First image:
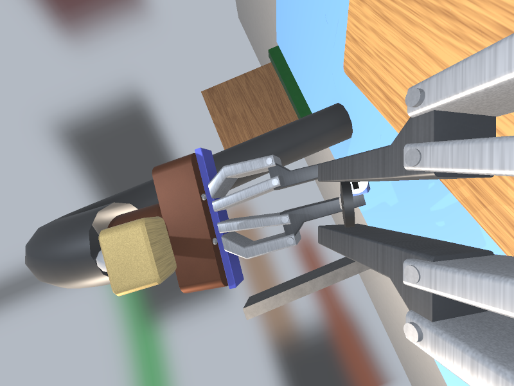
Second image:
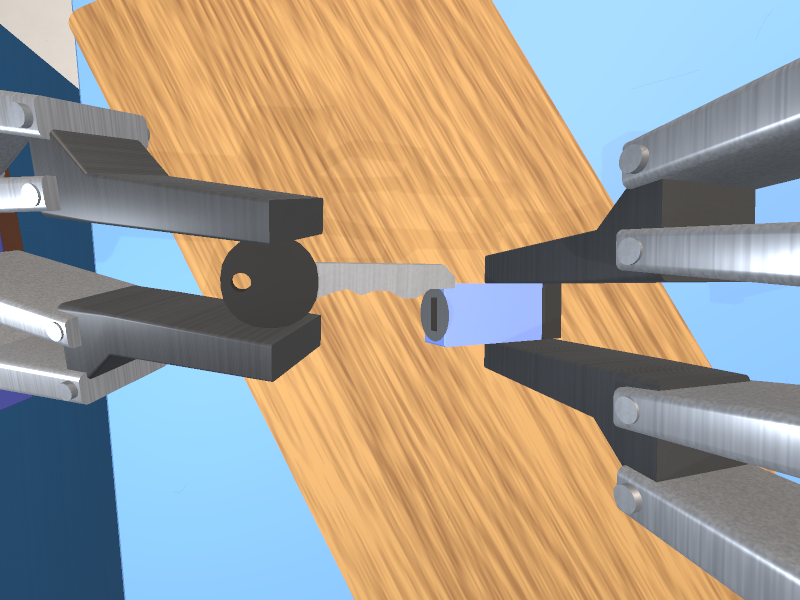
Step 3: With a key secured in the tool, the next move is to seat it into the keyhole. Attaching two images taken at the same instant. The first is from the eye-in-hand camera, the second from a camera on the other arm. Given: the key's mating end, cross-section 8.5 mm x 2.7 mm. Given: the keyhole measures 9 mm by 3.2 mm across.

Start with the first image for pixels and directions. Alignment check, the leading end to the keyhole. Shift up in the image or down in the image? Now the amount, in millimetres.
Up, 10.8 mm
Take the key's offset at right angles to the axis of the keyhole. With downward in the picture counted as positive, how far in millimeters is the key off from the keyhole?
+10.8 mm
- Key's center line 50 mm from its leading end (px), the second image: (234, 281)
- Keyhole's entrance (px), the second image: (434, 314)
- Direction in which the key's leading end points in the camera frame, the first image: [0.25, -0.02, 0.97]
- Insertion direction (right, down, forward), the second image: [0.89, -0.02, 0.45]
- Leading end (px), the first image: (341, 199)
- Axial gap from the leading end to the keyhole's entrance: 0.4 mm
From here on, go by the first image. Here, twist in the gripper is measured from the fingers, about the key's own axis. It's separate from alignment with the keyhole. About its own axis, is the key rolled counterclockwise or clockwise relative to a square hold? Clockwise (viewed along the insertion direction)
Counterclockwise
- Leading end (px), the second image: (453, 282)
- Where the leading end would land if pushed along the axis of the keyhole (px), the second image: (454, 282)
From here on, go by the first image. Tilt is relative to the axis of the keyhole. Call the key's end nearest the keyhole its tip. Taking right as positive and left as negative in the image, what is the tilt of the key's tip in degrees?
-10°
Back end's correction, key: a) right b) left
b
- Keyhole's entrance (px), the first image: (354, 181)
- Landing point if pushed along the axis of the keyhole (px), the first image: (341, 199)
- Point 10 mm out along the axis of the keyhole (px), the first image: (352, 182)
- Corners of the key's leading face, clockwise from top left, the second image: (451, 276), (455, 277), (454, 288), (450, 286)
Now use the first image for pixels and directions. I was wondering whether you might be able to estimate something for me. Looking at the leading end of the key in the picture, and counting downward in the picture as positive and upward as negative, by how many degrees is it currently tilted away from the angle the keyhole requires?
+3°
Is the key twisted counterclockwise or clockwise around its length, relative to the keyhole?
Clockwise
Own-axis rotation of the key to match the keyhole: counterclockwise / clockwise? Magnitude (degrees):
Counterclockwise, 9°
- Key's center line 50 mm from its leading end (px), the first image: (348, 205)
